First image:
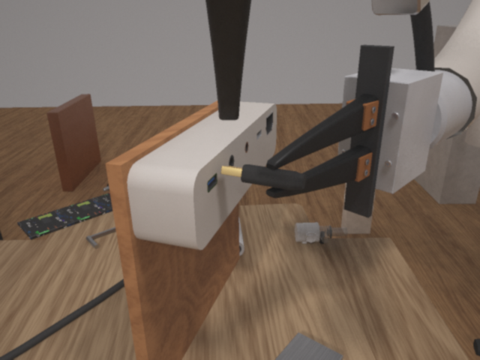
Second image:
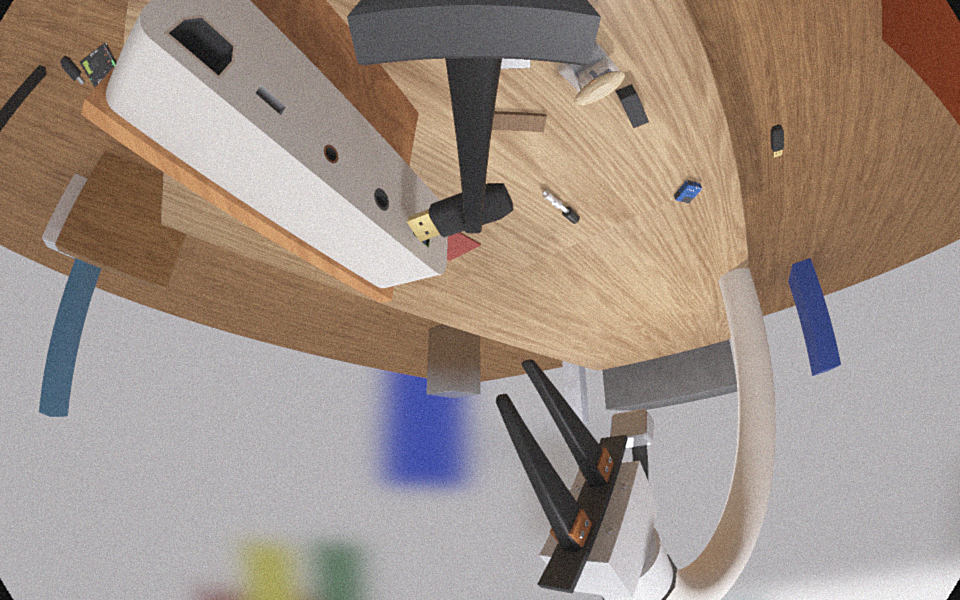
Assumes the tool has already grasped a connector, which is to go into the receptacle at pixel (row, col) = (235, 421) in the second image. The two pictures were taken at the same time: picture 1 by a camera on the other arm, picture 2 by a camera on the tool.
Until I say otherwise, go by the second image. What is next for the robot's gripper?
Swing the connector's rear end 2° down in the image, pivoting on its leading end. Turn it 21° counterclockwise, as seen from its rear end. Move the connector 4 mm down in the image and 11 mm farther from the camera. Then push it straight in.

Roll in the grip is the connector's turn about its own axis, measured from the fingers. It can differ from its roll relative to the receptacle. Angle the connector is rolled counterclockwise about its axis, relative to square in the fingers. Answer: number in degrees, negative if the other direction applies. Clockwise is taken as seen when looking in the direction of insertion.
-21
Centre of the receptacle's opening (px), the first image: [212, 182]
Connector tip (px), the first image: [224, 169]
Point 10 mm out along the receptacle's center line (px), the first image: [229, 184]
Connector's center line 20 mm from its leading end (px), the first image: [258, 175]
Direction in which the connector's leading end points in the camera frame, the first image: [-0.95, -0.15, 0.28]
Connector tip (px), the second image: [414, 229]
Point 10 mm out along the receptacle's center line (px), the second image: [439, 230]
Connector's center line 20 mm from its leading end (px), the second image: [453, 215]
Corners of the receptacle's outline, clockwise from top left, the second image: [414, 224], [429, 237], [428, 246], [413, 233]
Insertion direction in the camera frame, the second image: [-0.91, 0.17, 0.38]
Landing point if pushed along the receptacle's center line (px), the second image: [408, 231]
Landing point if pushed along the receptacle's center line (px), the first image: [219, 169]
